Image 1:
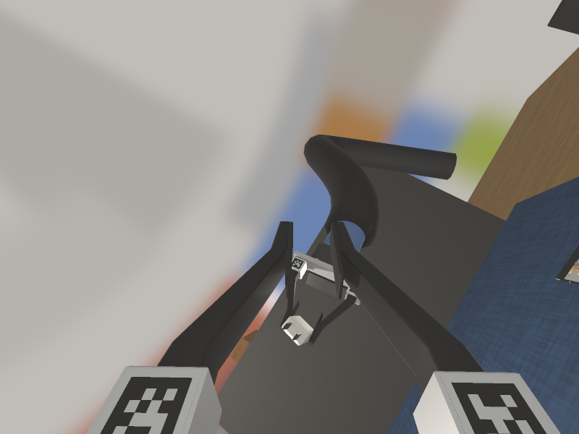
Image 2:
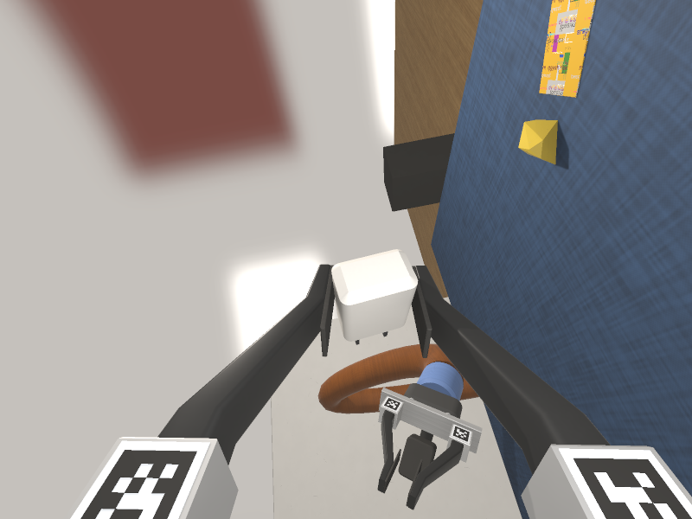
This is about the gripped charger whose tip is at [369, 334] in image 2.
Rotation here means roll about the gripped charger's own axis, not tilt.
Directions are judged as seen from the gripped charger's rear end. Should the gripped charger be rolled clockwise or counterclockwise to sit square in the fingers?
Clockwise
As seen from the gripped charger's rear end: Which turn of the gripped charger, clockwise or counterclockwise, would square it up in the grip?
Clockwise
